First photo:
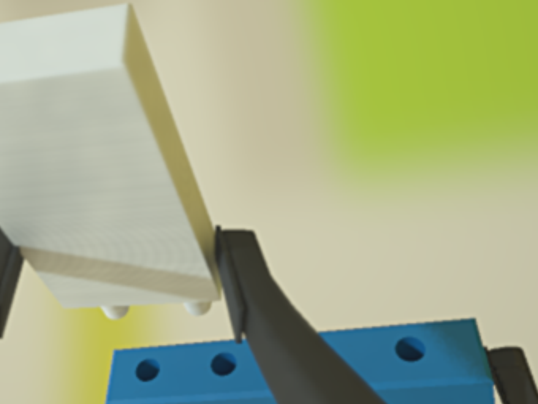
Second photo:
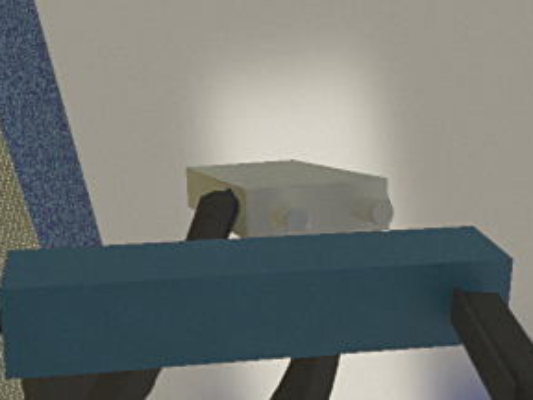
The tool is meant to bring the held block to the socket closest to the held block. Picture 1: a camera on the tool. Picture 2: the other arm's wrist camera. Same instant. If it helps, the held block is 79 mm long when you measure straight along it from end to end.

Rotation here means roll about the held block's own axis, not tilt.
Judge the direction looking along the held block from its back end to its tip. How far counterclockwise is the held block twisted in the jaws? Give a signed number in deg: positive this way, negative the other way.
-4

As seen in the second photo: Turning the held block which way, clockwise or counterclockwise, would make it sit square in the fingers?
clockwise
